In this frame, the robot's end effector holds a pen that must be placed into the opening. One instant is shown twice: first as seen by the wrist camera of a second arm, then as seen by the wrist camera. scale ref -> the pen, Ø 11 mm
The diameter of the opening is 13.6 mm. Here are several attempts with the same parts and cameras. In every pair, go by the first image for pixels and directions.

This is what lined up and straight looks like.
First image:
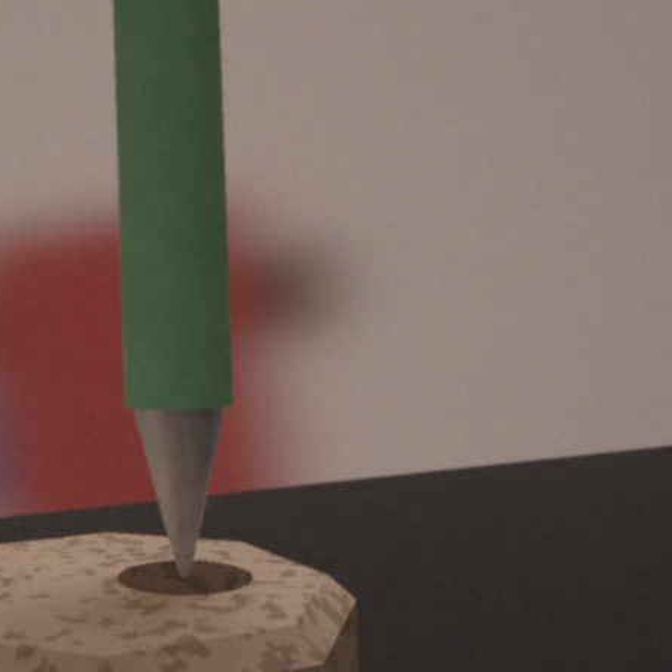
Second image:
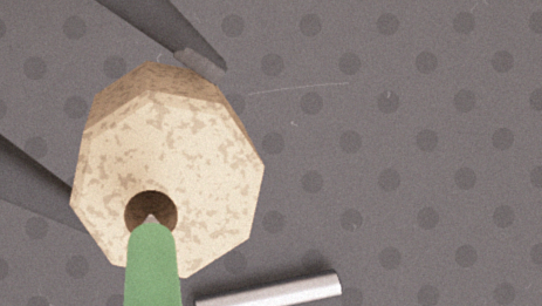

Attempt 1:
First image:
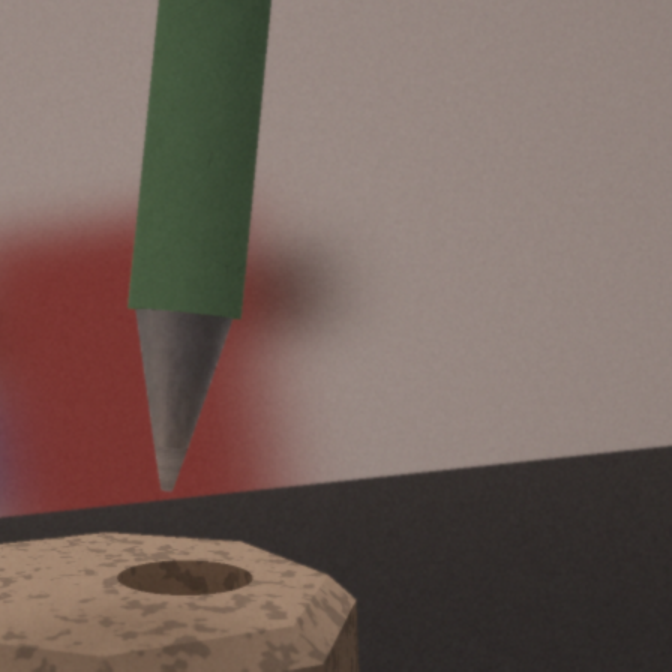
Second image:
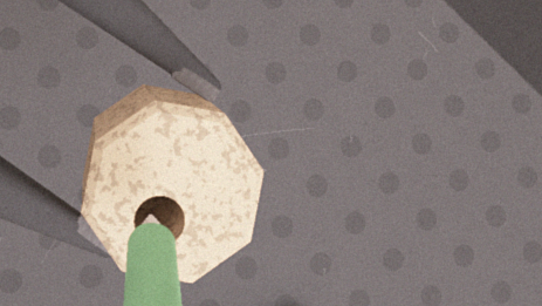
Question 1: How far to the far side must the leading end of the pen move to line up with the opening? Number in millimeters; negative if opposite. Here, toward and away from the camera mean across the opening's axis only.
5
